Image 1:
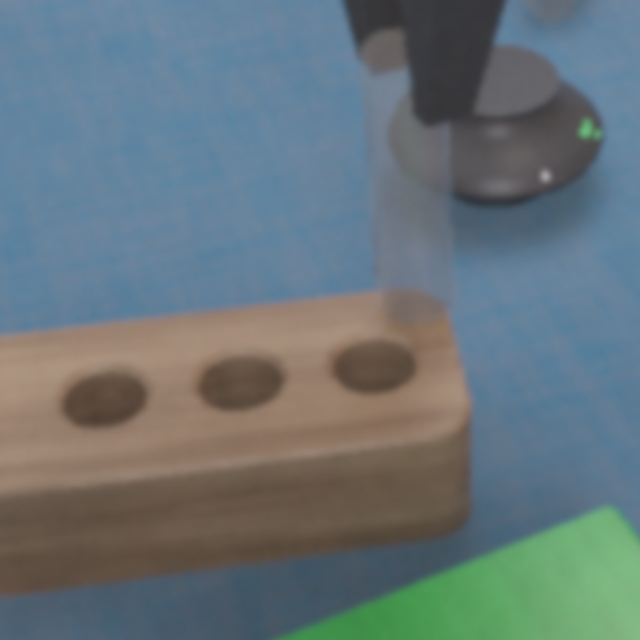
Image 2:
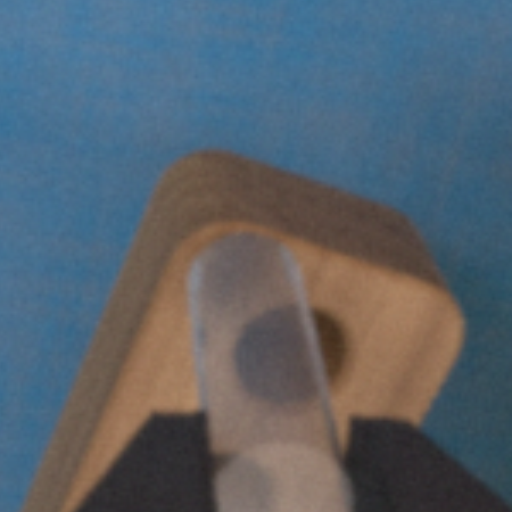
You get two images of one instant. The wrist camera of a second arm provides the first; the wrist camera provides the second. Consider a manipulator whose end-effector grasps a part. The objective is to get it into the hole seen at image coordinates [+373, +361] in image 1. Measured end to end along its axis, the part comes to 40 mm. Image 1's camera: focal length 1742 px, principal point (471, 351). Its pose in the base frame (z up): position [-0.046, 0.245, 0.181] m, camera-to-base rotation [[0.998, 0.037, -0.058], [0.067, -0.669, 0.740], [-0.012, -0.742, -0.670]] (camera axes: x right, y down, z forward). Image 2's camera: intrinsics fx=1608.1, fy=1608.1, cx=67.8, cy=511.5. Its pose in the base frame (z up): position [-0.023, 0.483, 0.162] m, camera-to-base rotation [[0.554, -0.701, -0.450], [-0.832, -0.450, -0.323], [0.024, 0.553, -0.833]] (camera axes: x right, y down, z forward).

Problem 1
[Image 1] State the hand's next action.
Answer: Tilt the part's rear end 3 degrees towards the camera, pivoting on its leading end. Move the part 6.3 mm left and 9.3 mm towards the camera. Then slide it straight in.
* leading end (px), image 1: (416, 303)
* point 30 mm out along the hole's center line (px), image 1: (361, 185)
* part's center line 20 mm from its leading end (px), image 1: (409, 184)
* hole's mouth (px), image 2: (290, 359)
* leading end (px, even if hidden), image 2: (243, 281)
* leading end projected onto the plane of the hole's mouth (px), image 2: (241, 271)
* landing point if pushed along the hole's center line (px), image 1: (416, 315)

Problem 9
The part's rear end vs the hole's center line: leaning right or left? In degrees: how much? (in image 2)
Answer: 2 degrees left

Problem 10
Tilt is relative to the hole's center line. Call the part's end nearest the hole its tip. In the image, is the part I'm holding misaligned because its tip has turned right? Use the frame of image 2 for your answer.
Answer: Yes
